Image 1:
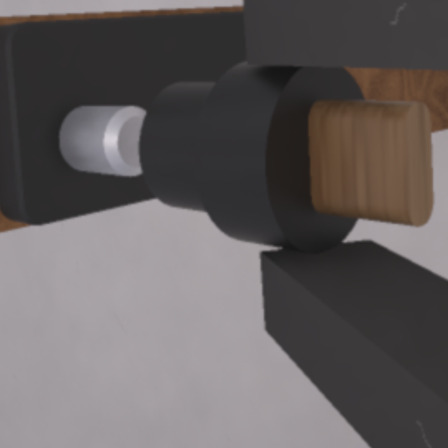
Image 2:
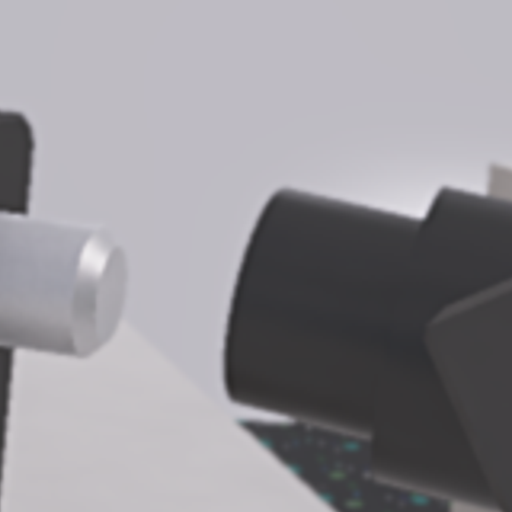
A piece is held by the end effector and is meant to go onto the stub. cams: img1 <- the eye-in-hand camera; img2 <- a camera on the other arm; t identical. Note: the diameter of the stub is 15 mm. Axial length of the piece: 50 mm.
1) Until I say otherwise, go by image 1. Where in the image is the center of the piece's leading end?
[182, 144]
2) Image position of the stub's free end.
[137, 141]
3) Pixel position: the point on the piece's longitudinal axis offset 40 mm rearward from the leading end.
[364, 159]
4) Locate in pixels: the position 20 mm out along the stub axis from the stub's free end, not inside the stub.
[202, 145]
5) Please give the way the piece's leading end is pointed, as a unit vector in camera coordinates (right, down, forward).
[-0.71, 0.00, 0.71]
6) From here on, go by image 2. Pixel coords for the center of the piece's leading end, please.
[259, 294]
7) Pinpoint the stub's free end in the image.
[111, 294]
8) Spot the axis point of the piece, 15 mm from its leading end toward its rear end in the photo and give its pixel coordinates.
[390, 326]
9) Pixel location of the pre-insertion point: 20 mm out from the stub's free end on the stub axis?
[283, 319]
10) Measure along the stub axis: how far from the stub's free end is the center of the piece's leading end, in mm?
16.8 mm
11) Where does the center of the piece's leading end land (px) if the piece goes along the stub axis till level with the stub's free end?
[114, 273]
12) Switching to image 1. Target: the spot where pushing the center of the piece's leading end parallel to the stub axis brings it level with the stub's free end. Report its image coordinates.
[129, 141]
